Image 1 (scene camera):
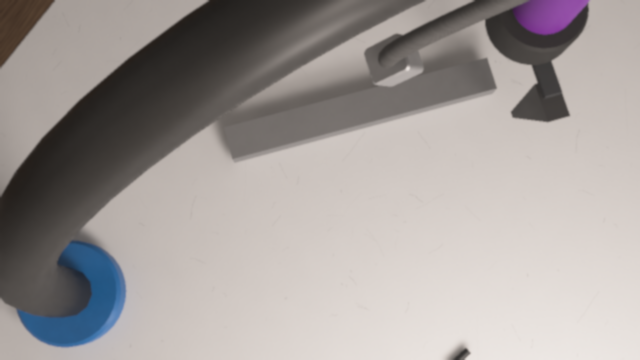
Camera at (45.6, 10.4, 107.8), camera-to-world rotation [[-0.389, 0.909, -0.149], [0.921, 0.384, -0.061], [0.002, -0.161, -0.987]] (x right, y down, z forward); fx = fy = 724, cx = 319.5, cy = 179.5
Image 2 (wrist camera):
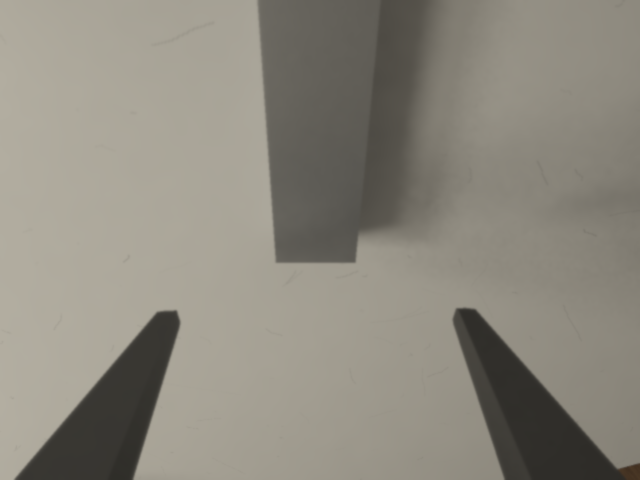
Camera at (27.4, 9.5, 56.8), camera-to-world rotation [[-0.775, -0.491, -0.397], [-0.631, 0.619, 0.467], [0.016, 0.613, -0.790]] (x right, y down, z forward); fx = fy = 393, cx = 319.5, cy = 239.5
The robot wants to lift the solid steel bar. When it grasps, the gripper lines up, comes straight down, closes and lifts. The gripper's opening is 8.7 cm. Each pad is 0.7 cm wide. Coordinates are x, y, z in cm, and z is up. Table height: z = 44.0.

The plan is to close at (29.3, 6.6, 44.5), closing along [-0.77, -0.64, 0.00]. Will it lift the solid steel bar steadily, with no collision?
Yes.
